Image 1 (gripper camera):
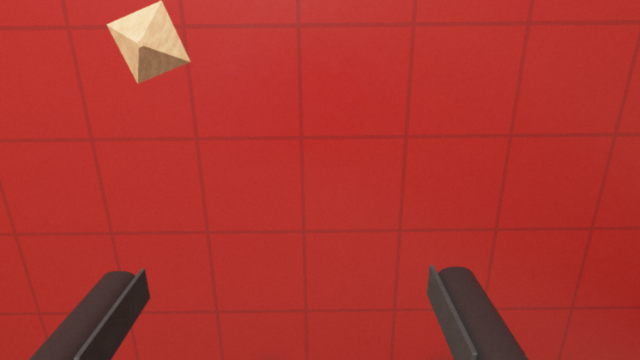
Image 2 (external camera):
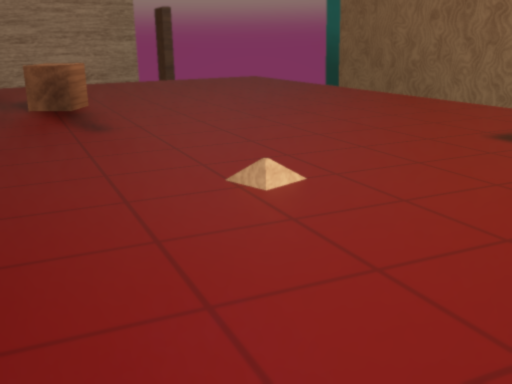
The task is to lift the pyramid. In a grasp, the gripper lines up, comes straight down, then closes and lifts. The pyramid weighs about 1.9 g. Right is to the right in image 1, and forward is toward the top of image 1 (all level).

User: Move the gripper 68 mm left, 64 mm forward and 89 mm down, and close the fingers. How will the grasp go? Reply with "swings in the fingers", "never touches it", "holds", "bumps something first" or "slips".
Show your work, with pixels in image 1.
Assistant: Open fingertips: [56, 49] and [241, 46]
Their height above the table: 7 mm
Way in: clear.
The fingers overlap it by 4 mm from their tips.
They meet a corner or a slope.
That's too steep for friction to hold.
Answer: slips
